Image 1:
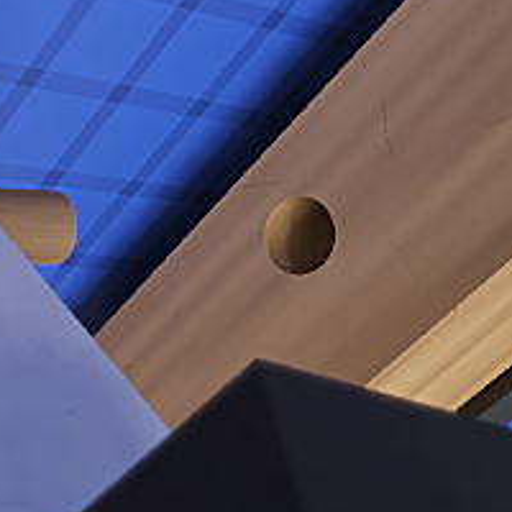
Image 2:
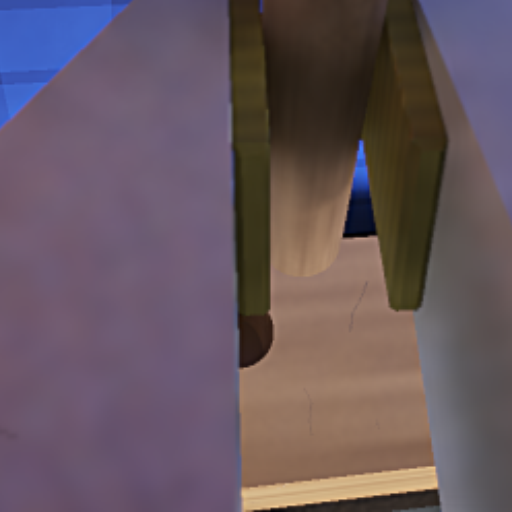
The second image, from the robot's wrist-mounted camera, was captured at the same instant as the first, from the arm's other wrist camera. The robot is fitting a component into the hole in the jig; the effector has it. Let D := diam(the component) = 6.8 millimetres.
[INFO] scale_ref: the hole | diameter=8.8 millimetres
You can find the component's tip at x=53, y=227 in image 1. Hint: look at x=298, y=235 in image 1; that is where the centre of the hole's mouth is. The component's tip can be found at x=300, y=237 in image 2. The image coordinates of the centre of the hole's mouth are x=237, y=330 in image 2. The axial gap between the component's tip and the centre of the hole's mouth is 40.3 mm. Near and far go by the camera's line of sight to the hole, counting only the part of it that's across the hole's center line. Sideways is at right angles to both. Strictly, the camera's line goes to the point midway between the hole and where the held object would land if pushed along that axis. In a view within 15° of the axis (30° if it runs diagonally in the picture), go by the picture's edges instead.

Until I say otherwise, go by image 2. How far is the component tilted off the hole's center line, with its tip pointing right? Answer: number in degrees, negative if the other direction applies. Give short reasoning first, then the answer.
Tip at x=300, y=237
30 mm back along its center line: x=320, y=33
If it were straight, that would be at x=389, y=48
The difference has a component of 69.2 px left
At about 17.64 px/mm, that's 69.2 / 17.64 = 3.9 mm
Its tail end leans asin(3.9 / 30) = 7° that way, so its tip points right
Answer: 7
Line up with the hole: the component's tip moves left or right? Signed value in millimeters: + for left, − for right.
1.9
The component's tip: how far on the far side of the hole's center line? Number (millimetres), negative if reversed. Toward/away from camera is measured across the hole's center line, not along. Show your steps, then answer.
Image 2: tip at x=300, y=237, hole at x=237, y=330
Image 1: tip at x=53, y=227, hole at x=298, y=235
Let g be the gap along the axis, d the offset away from image 2's camera, and s the offset to the right in image 2
s ≈ 1.9 mm
In image 2 it looks 8.8 mm out along the axis: 0.29 g + 0.96 d - 0.03 s = 8.8
In image 1 it looks 20.5 mm out along the axis: 0.56 g + 0.26 d - 0.78 s = 20.5
Solving: g = 40.7 mm, d = -3.1 mm
Answer: -3.1
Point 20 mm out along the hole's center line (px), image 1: x=179, y=219
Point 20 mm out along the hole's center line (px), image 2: x=260, y=275
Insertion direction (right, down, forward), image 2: [-0.12, 0.55, 0.83]
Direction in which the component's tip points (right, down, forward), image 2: [0.01, 0.58, 0.82]
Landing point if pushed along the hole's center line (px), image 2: x=241, y=360
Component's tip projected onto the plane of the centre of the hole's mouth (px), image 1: x=318, y=258
